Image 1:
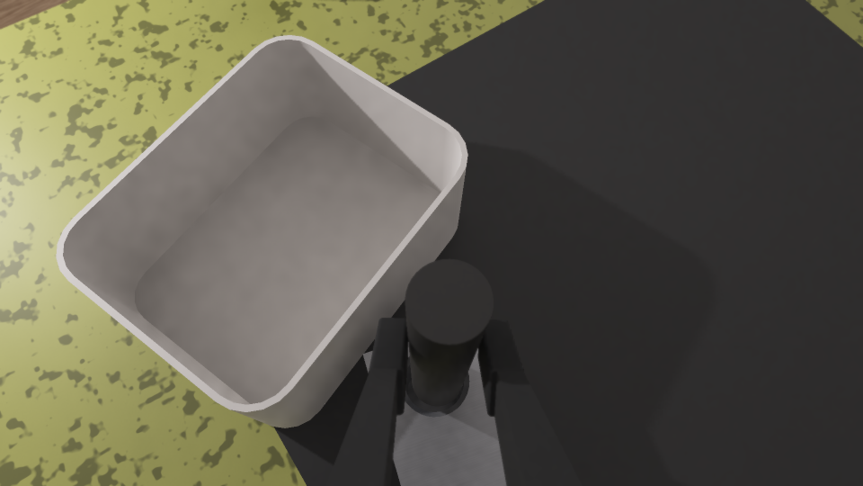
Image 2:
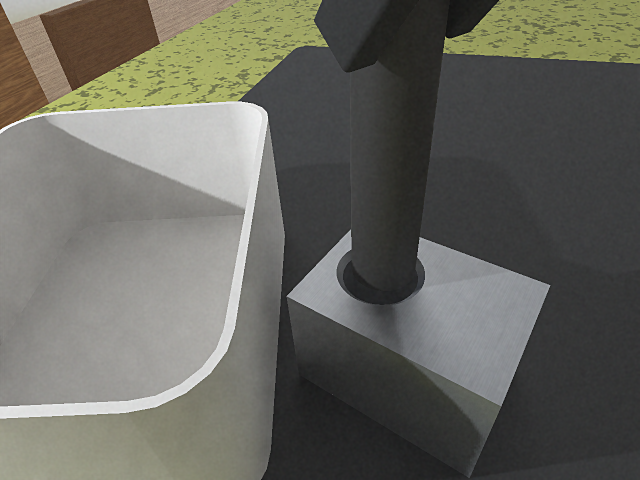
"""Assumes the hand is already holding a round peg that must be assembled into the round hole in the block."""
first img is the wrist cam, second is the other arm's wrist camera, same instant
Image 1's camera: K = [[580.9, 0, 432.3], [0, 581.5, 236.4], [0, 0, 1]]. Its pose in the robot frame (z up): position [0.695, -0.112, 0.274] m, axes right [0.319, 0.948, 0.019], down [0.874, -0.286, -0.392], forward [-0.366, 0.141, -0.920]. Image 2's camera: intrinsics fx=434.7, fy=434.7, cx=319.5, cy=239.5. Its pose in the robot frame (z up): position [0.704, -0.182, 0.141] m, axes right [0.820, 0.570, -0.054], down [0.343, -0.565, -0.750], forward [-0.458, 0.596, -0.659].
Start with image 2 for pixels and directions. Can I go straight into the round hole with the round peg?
Yes. It's lined up and straight, so slide it straight in.
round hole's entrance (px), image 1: (434, 380)
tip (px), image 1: (437, 380)
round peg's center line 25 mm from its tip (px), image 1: (438, 368)
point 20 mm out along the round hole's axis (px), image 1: (435, 371)
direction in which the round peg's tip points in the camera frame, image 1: [-0.02, 0.39, 0.92]
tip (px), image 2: (383, 267)
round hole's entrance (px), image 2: (380, 271)
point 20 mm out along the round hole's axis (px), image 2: (382, 221)
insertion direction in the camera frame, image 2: [0.05, 0.75, 0.66]
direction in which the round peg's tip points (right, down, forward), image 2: [0.05, 0.75, 0.66]
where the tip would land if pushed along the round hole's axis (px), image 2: (382, 270)
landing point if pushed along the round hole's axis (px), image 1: (436, 380)

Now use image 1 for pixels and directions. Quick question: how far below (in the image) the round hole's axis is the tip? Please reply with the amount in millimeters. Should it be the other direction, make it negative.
0.1
